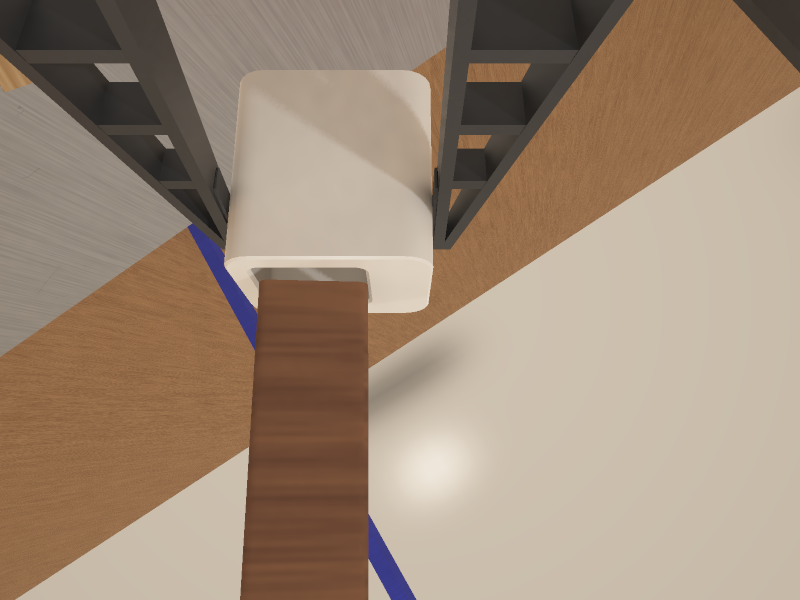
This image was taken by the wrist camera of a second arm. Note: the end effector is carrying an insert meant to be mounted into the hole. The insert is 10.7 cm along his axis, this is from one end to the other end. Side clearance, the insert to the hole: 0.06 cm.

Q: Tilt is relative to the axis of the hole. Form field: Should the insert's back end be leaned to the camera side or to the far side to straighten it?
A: The back end should be leaned 2° to the far side.

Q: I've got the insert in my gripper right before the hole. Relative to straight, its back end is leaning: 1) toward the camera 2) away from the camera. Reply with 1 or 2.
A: 1

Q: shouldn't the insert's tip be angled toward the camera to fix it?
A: yes

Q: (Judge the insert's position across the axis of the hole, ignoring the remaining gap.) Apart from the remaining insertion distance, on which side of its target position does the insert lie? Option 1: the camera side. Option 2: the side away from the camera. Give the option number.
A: 2

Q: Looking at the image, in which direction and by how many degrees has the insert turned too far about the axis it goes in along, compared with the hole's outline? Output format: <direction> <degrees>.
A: clockwise 6

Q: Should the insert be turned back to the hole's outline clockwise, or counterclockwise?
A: counterclockwise

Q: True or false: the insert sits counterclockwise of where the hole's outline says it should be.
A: False.
